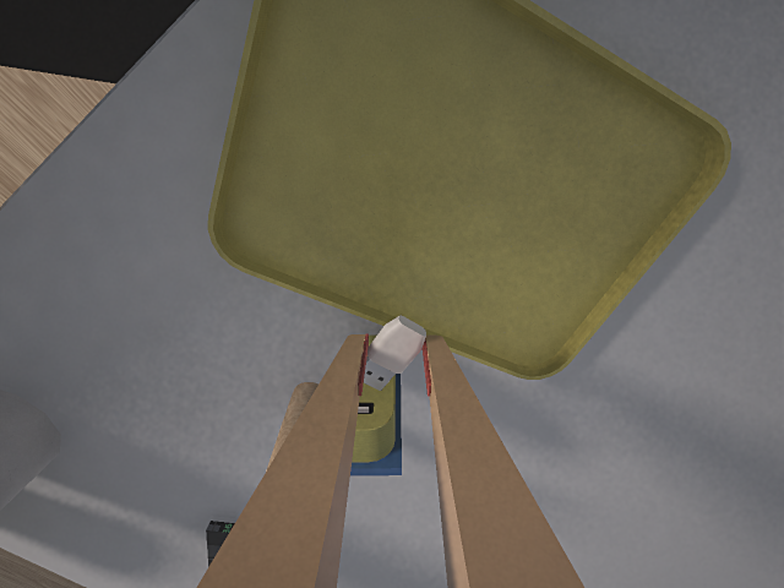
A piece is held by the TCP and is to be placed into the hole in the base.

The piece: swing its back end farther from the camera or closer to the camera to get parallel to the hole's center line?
farther
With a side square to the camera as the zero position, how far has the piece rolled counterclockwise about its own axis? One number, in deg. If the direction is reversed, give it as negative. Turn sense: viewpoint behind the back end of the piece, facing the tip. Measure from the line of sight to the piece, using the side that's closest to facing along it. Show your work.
Across its tip, its midline runs from (354, 374) to (381, 387)
Square to the camera, that would run from (356, 371) to (379, 391)
So it's rolled about 22° counterclockwise
Answer: 22
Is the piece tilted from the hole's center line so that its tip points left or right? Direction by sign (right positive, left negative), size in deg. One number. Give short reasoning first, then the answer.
Tip at (368, 381)
30 mm back along its center line: (410, 328)
If it were straight, that would be at (363, 315)
The difference has a component of 45.8 px right
At about 2.78 px/mm, that's 45.8 / 2.78 = 16.5 mm
Its back end leans asin(16.5 / 30) = 33° that way, so its tip points left
Answer: -33
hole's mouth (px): (356, 408)
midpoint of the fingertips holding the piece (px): (395, 339)
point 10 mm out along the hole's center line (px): (355, 389)
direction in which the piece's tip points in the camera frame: [-0.55, 0.74, 0.38]
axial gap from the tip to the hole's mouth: 12.8 mm
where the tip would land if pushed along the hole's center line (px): (369, 405)
